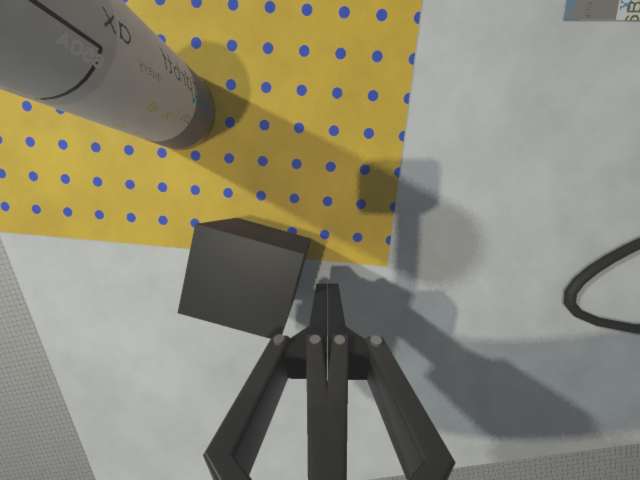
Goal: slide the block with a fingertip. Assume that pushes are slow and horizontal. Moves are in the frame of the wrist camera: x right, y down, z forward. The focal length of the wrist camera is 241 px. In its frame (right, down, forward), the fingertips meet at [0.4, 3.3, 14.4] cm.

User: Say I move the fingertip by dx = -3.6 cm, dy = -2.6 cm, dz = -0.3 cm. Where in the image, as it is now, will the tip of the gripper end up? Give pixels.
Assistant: [266, 252]

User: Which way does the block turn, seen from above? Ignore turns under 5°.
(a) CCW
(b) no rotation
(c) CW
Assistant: a
